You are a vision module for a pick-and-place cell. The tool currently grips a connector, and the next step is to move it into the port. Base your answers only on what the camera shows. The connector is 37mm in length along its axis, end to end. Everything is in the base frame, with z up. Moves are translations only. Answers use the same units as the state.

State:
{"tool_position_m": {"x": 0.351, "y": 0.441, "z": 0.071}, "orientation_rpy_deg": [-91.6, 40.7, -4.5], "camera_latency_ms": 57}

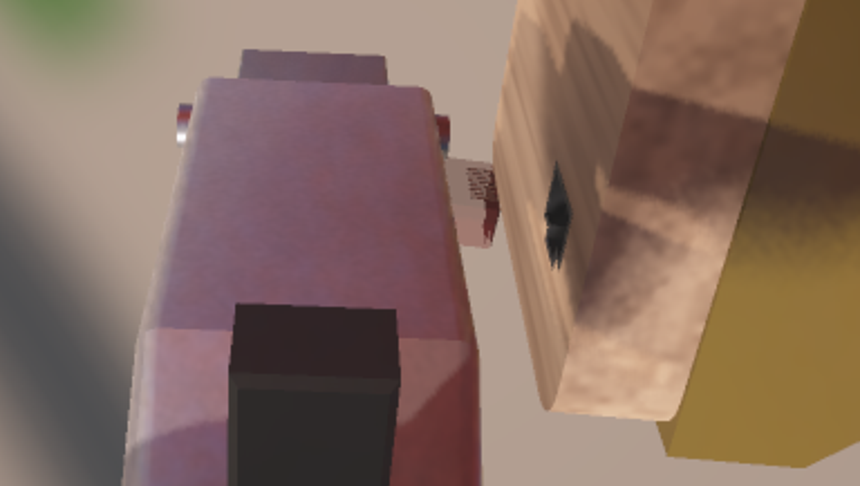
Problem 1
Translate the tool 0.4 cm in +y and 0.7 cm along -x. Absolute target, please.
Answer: {"x": 0.344, "y": 0.445, "z": 0.071}
